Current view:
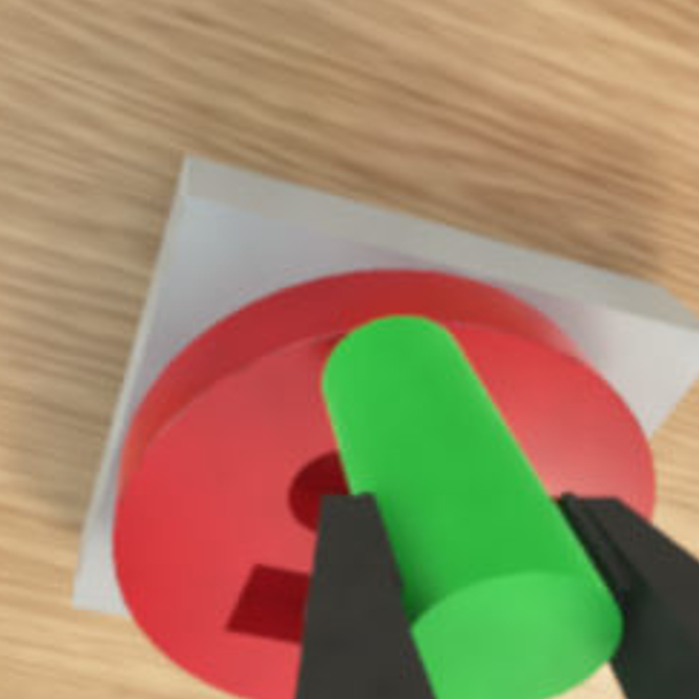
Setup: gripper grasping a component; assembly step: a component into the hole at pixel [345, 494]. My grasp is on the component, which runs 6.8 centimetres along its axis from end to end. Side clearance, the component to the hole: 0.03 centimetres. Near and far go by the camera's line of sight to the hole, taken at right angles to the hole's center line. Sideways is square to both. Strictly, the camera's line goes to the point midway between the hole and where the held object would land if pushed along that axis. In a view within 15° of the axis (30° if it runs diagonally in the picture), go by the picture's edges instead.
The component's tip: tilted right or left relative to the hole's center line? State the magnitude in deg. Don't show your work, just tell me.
0 degrees
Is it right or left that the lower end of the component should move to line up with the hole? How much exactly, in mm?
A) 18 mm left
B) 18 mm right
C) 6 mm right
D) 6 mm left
A
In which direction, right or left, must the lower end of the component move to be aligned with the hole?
left
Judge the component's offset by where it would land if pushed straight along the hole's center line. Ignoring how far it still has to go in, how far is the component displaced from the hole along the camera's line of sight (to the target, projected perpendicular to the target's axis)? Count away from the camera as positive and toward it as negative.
-37 mm
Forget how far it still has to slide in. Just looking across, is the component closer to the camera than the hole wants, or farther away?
closer
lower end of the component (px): (391, 377)
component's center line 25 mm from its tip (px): (423, 450)
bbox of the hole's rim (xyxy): [287, 448, 404, 536]
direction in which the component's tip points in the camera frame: [0.01, -0.58, 0.82]
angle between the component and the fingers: 0 degrees
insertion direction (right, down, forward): [0.01, -0.58, 0.82]
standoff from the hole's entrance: 11 mm
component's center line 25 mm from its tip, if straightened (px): (423, 450)
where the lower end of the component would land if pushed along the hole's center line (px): (379, 350)
